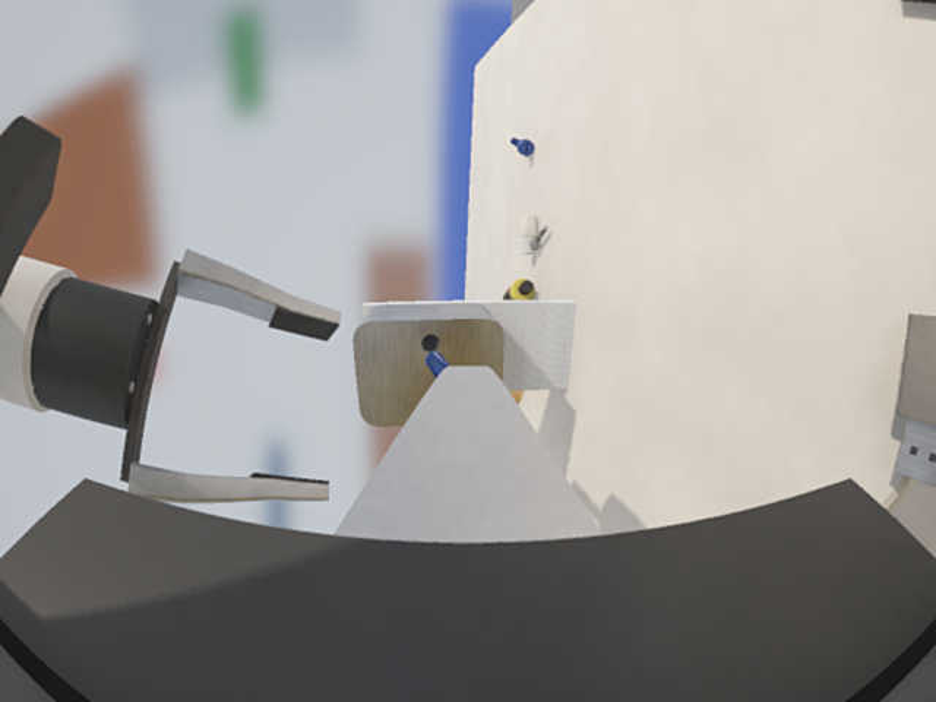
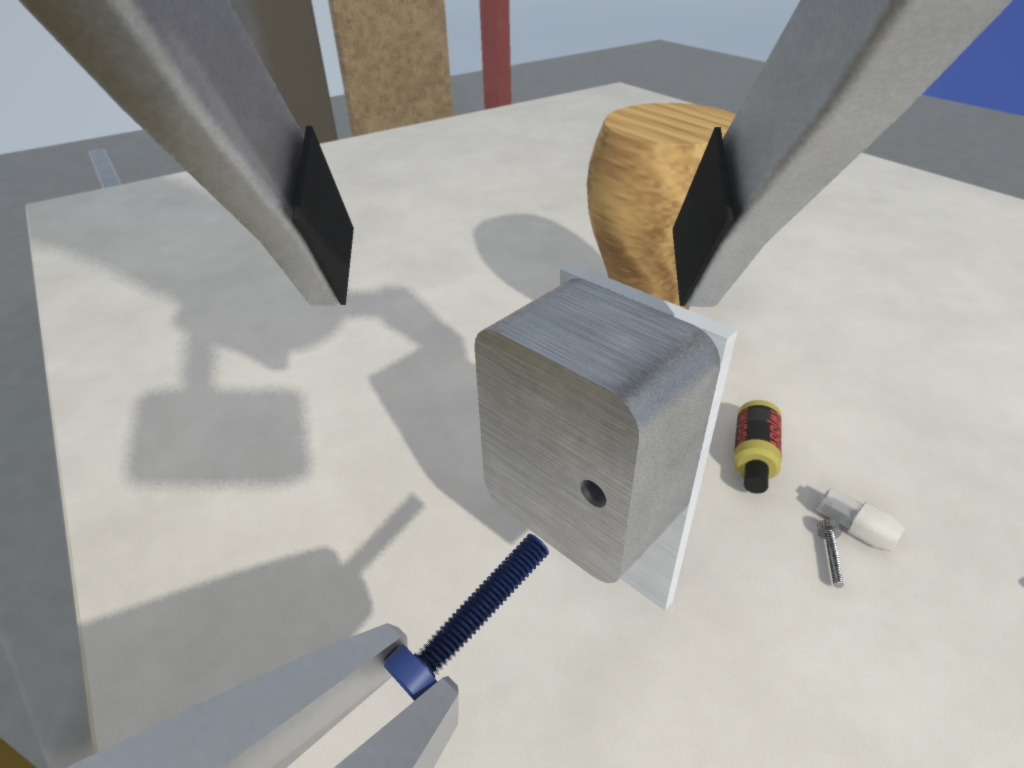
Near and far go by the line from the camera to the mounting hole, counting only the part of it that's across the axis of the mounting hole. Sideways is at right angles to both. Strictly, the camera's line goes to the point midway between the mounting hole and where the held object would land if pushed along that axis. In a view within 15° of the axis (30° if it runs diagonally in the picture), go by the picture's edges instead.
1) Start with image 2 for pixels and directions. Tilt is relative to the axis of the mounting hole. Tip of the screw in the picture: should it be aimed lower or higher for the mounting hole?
lower
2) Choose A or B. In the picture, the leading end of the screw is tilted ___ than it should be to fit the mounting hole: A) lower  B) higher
B
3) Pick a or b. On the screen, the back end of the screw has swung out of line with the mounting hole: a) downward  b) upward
a
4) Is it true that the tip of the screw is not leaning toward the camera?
No
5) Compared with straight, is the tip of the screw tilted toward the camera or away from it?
The tip is tilted 11° toward the camera.
